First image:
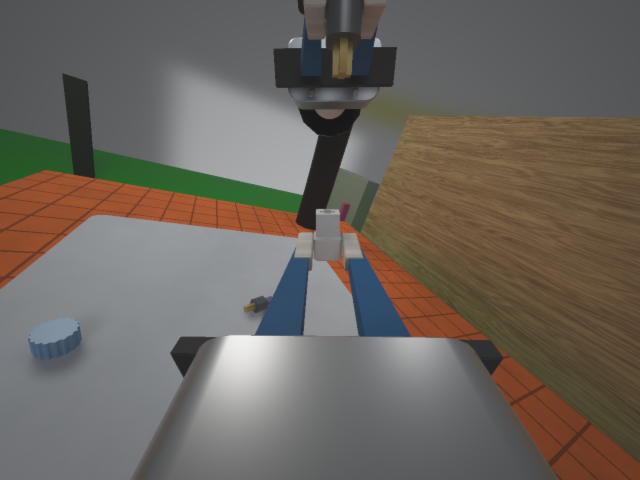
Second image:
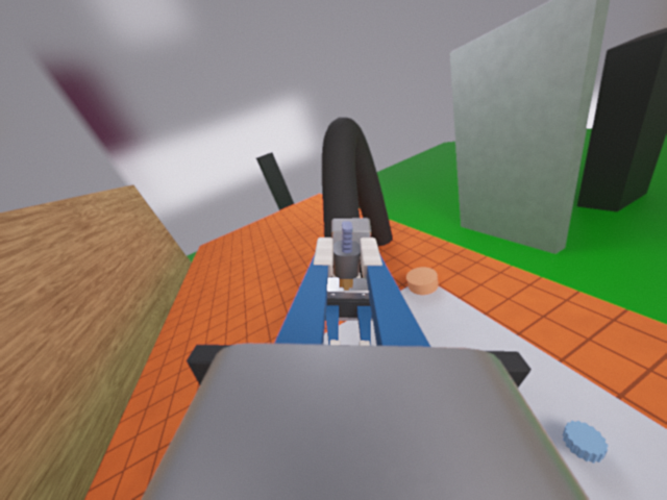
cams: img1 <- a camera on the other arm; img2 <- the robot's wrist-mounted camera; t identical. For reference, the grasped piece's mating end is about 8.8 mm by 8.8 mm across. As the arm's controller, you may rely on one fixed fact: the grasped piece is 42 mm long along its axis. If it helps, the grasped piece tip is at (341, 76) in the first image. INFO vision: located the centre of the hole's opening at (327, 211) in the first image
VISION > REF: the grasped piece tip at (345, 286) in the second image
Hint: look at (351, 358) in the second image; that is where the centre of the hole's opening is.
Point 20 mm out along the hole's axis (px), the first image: (328, 177)
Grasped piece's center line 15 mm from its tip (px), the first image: (342, 36)
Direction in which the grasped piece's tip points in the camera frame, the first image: [0.00, 0.93, 0.36]
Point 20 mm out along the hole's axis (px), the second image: (352, 341)
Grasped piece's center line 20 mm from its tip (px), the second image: (346, 260)
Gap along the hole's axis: 67 mm
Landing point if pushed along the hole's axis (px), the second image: (344, 352)
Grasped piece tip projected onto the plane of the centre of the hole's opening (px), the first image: (337, 213)
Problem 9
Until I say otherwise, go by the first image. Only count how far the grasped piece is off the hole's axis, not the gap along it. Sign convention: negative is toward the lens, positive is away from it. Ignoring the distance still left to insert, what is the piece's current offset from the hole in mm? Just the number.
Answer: -5
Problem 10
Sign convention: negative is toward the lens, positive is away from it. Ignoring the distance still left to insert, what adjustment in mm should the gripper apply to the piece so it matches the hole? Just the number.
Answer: 5
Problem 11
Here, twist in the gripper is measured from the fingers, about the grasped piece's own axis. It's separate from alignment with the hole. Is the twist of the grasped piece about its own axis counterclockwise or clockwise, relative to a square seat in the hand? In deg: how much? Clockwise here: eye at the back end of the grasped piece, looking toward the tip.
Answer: 2° counterclockwise
